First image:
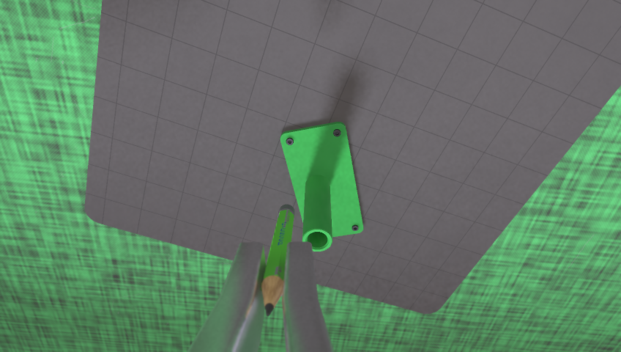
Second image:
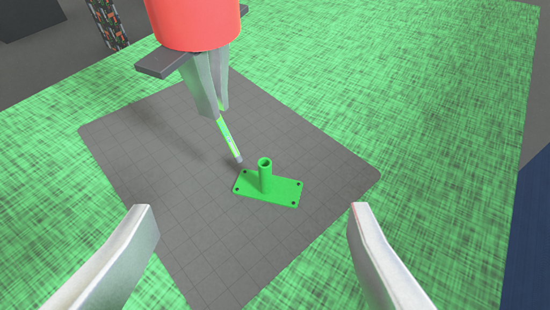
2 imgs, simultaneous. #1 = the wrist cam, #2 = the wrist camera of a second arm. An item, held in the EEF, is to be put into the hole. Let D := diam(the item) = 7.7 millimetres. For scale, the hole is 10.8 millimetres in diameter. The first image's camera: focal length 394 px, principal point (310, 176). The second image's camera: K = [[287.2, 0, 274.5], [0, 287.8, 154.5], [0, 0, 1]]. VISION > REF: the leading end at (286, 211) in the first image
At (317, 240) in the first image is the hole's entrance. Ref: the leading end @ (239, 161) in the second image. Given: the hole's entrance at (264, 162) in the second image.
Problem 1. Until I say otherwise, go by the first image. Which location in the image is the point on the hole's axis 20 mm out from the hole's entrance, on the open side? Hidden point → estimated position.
(317, 268)

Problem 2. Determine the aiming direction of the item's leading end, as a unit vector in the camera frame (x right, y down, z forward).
[-0.01, -0.18, 0.98]

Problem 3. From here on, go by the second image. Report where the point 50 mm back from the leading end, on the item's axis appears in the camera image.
(220, 123)

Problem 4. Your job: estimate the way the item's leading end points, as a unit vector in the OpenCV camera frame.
[0.30, 0.75, 0.59]

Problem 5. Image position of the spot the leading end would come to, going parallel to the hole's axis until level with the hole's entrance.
(240, 164)

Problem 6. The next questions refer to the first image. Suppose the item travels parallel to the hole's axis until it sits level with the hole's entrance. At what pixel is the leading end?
(287, 205)

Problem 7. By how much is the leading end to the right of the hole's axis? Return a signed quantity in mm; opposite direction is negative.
-16

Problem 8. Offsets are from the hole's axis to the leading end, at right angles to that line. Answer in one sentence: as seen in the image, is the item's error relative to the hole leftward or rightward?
Its error is leftward.

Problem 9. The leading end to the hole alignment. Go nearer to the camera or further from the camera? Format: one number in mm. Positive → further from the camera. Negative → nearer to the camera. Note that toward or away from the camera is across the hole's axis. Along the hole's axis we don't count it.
22

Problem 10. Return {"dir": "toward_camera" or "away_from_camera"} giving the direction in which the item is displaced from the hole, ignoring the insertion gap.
{"dir": "toward_camera"}

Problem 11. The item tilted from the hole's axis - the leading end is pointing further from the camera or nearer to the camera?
further

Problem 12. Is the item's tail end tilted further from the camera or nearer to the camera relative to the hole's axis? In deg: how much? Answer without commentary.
nearer, 21 deg
